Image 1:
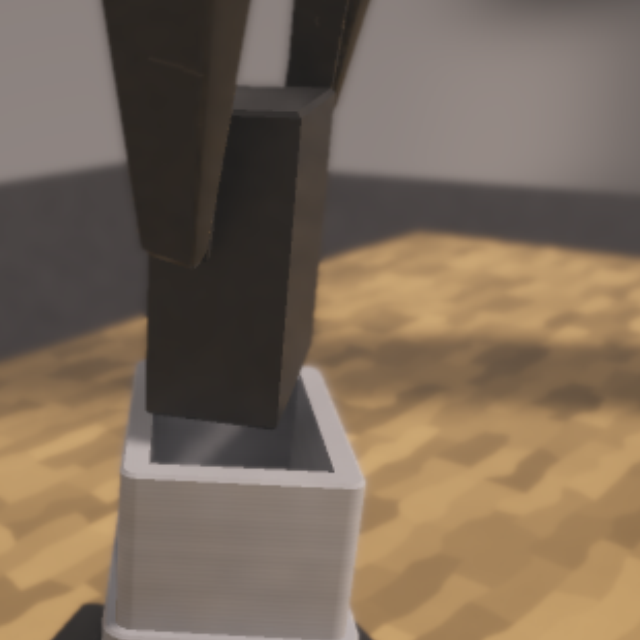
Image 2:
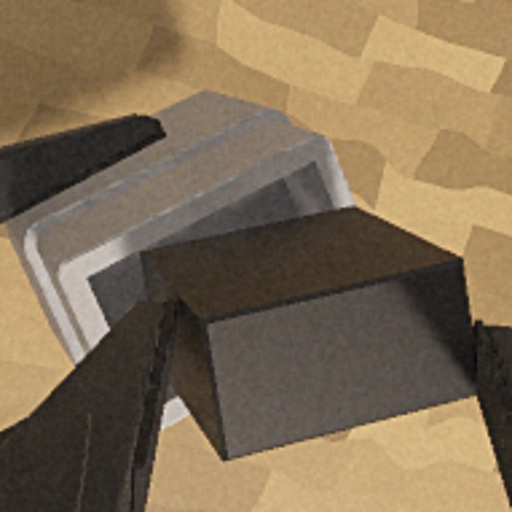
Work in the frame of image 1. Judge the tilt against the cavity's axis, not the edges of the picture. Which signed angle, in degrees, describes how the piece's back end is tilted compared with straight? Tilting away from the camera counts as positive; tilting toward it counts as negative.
-3°
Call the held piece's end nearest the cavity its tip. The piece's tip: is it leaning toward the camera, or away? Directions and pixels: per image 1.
away
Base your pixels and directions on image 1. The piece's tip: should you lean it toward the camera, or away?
toward
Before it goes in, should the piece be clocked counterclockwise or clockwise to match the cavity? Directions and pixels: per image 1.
counterclockwise
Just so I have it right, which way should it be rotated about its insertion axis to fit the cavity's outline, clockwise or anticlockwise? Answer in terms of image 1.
Anticlockwise
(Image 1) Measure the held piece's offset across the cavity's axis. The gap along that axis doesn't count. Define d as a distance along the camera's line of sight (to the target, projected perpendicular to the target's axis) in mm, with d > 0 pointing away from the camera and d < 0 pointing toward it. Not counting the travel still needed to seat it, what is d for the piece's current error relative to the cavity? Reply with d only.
2
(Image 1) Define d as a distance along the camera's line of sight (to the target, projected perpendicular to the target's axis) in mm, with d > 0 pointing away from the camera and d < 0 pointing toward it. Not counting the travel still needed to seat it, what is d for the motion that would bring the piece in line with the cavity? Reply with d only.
-2
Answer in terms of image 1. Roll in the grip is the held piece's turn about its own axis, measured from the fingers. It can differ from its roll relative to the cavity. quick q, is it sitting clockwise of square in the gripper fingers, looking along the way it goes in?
no
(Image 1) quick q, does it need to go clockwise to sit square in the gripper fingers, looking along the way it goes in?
yes
